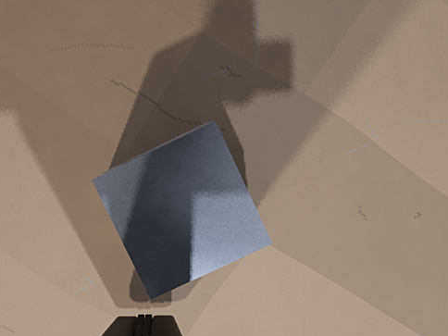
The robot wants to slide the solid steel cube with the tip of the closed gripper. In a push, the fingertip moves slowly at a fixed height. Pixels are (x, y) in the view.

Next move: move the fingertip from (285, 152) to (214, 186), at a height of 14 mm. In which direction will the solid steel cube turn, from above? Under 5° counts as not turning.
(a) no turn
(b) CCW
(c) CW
a
